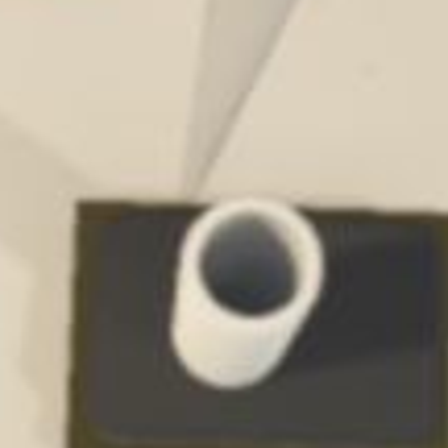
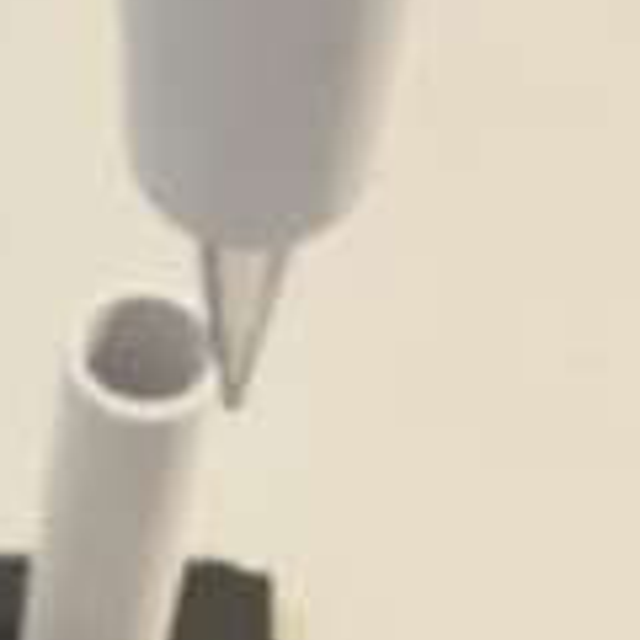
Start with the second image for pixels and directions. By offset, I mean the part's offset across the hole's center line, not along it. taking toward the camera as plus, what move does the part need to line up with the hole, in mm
-5.6 mm
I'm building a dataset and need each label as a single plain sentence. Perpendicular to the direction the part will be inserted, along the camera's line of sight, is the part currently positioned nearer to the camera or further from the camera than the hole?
It is positioned nearer to the camera.
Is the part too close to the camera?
Yes.
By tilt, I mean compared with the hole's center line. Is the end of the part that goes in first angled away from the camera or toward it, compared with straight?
away
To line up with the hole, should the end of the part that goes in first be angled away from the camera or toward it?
toward
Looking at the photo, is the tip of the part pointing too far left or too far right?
It's pointing too far right.
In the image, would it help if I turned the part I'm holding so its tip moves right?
No
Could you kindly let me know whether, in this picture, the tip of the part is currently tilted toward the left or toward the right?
The tip is tilted toward the right.
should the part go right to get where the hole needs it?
no
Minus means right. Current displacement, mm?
-8.0 mm
